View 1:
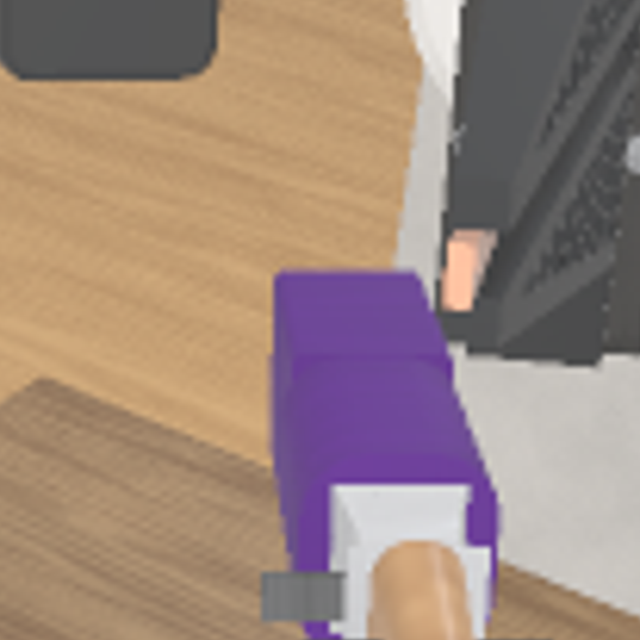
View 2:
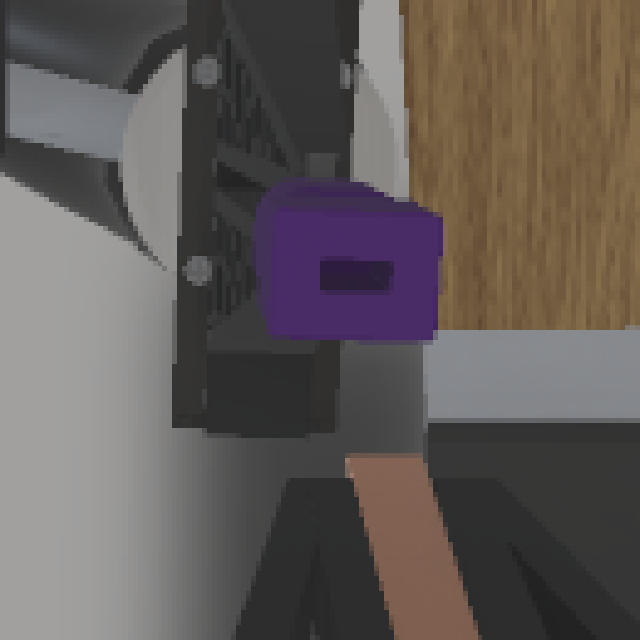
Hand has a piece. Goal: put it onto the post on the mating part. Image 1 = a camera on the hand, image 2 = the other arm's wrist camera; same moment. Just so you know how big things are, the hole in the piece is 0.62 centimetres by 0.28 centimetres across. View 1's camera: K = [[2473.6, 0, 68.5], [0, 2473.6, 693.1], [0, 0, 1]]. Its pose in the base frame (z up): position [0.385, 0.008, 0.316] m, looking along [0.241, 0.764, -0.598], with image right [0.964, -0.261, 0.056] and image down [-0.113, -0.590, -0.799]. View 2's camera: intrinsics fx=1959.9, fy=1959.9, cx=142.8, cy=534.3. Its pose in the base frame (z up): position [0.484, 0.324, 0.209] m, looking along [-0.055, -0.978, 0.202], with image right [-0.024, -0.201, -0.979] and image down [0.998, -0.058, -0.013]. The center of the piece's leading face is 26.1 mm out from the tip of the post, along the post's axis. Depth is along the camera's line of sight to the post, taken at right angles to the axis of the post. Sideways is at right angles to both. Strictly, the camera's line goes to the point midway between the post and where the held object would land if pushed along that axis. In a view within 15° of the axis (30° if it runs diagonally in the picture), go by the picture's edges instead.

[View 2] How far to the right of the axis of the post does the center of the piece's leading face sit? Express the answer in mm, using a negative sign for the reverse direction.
2.0
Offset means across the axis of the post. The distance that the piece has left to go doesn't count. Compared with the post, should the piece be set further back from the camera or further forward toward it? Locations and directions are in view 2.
Further back
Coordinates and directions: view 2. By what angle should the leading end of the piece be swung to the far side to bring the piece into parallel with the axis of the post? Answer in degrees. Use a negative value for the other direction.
13.0
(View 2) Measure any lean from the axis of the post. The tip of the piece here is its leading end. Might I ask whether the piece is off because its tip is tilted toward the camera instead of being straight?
Yes
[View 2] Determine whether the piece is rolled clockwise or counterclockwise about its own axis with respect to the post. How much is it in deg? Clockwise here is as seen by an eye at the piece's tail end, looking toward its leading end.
counterclockwise, 1.9 deg
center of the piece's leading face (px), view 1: [343, 361]
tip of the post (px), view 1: [459, 276]
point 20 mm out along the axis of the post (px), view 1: [432, 343]
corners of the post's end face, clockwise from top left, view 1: [448, 242], [476, 244], [469, 310], [442, 308]
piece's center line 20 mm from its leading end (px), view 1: [368, 453]
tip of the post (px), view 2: [383, 470]
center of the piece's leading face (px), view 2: [355, 276]
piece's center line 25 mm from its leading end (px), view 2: [332, 250]
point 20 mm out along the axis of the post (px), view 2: [357, 369]
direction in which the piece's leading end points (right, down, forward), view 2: [-0.01, 0.23, -0.97]
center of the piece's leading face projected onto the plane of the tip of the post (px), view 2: [391, 394]
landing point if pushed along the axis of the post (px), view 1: [388, 272]
